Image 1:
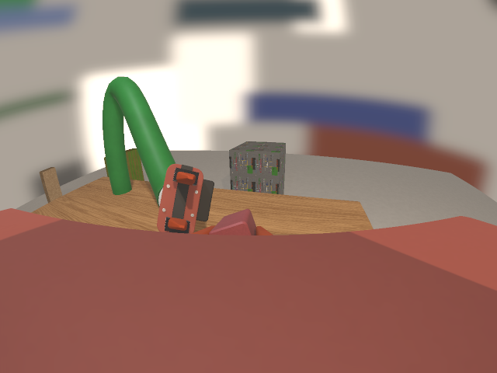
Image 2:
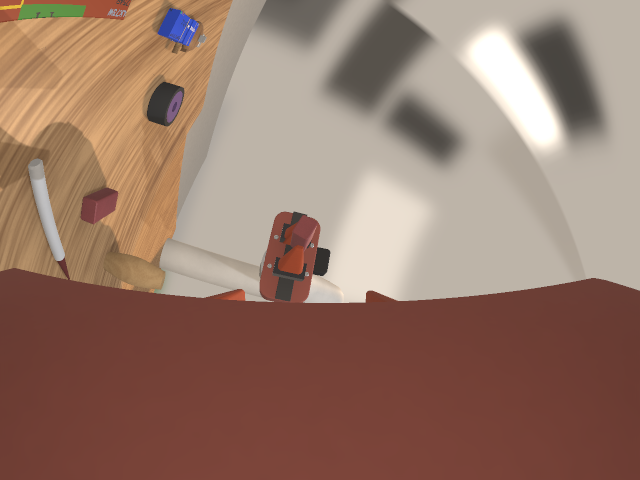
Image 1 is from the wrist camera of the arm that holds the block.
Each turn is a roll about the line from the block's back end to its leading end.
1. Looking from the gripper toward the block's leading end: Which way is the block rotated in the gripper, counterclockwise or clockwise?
Counterclockwise

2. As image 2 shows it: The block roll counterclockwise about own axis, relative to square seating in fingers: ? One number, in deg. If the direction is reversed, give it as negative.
-19

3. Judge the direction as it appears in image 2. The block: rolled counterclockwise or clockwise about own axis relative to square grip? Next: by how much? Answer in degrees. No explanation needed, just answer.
19° clockwise
